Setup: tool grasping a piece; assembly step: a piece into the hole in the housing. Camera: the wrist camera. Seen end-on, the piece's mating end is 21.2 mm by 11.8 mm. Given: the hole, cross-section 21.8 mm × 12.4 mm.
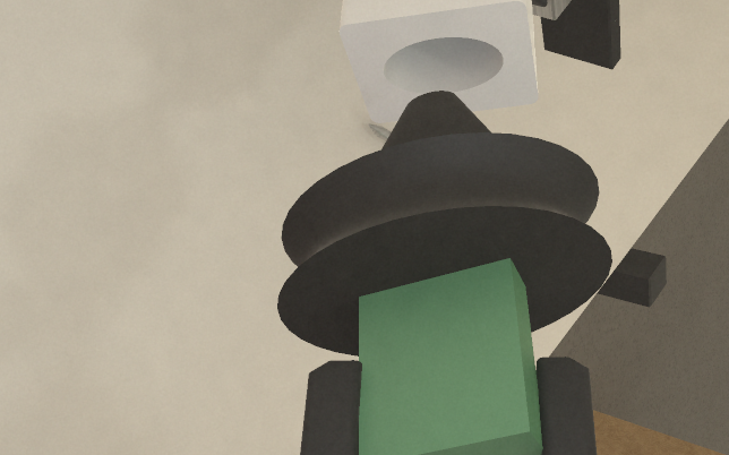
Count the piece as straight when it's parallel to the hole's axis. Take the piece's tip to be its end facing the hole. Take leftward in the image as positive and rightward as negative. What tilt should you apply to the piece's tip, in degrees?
-3°
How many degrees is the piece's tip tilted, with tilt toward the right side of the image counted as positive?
-3°
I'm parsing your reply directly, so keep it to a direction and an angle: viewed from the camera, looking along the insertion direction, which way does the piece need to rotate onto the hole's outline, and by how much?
clockwise 9°
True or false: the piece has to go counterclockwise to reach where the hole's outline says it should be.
False.
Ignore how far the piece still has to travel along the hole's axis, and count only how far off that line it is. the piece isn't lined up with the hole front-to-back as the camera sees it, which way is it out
forward, toward the camera
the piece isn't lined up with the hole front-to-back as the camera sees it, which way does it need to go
back, away from the camera
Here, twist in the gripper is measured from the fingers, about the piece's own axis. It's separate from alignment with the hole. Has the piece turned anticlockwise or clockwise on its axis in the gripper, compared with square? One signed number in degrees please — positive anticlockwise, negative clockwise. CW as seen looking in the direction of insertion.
18
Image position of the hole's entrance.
x=443, y=66
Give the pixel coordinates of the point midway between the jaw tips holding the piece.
x=449, y=366
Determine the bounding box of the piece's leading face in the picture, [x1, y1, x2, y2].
[405, 90, 457, 116]
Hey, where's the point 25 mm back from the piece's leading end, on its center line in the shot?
x=438, y=218
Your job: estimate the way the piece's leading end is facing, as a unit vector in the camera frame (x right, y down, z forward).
[-0.08, -0.85, 0.51]
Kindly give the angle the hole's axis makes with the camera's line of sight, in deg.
41
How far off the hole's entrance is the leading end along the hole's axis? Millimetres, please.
11.3 mm
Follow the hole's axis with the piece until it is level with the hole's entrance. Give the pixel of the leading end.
x=432, y=59
